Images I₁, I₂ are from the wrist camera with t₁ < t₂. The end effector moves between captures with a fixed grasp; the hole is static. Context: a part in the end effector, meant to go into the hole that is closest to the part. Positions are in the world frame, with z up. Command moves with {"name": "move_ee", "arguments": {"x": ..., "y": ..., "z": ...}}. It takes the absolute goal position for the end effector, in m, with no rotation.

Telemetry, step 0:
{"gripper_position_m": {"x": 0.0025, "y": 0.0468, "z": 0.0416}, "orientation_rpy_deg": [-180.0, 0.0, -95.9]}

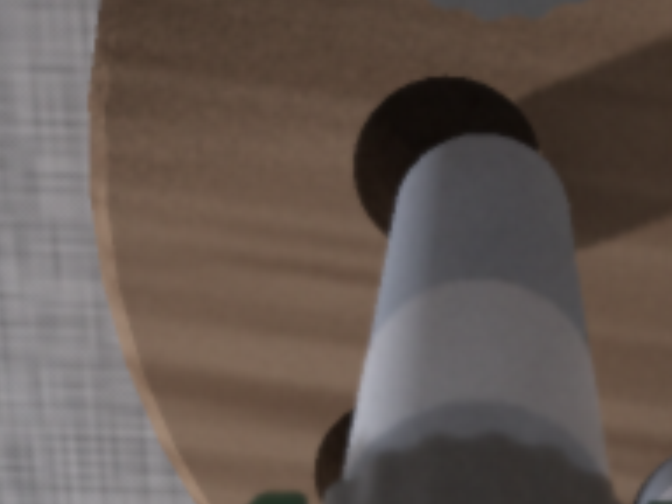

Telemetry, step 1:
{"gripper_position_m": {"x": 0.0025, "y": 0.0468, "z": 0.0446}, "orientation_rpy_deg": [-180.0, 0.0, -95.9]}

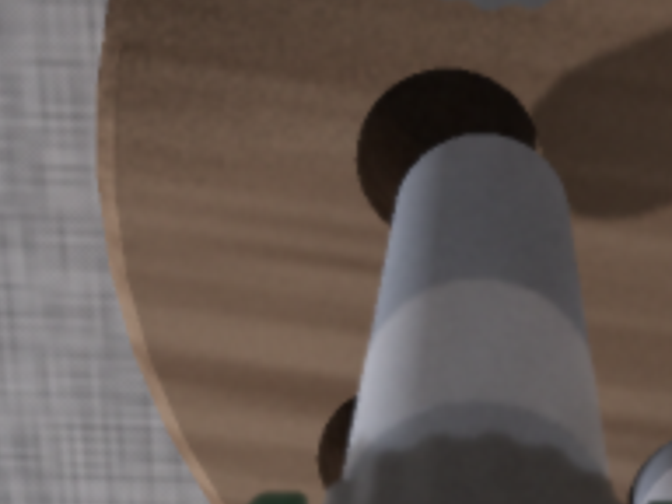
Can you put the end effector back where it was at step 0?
{"name": "move_ee", "arguments": {"x": 0.0025, "y": 0.0468, "z": 0.0416}}
